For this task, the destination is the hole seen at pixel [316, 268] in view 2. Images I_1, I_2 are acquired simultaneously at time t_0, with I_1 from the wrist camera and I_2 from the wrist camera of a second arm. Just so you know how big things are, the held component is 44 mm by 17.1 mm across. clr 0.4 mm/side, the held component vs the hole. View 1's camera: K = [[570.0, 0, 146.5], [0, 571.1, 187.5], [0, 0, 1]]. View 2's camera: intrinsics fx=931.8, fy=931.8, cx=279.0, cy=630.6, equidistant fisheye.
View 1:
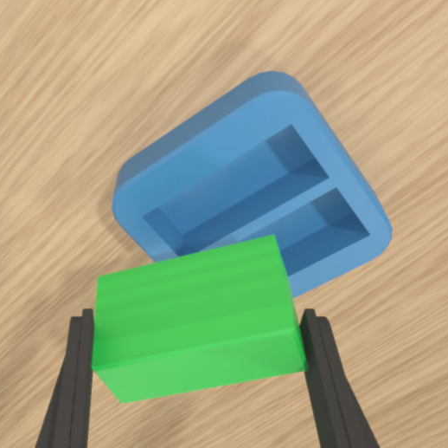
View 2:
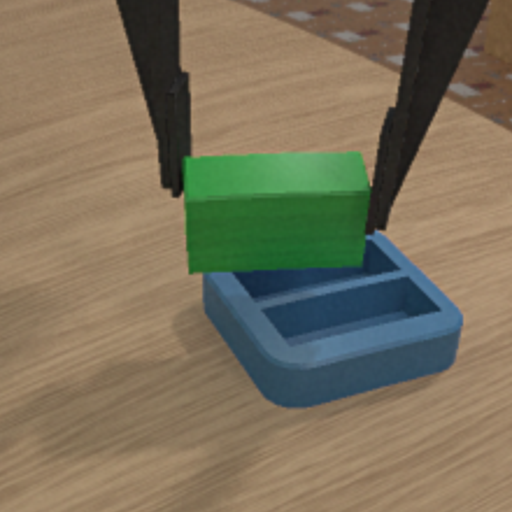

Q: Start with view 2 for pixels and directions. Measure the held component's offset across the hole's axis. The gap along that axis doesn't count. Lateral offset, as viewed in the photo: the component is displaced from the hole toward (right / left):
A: Left
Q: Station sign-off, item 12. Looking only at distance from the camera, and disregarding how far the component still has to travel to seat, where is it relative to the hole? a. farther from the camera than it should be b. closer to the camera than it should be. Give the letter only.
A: b
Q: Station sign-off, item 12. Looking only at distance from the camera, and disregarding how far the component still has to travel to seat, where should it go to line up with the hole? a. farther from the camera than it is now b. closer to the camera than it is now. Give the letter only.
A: a
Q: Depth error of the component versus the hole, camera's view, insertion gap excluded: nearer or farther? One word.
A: nearer
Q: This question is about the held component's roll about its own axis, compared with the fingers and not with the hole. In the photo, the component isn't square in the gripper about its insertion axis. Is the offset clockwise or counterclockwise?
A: Counterclockwise
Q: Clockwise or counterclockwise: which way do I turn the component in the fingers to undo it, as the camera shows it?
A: clockwise
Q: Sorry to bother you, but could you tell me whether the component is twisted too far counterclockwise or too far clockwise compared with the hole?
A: Clockwise
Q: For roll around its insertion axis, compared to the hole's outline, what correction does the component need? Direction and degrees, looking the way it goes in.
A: Counterclockwise 18°
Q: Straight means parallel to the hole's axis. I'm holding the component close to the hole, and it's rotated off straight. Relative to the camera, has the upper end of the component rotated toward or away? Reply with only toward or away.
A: toward
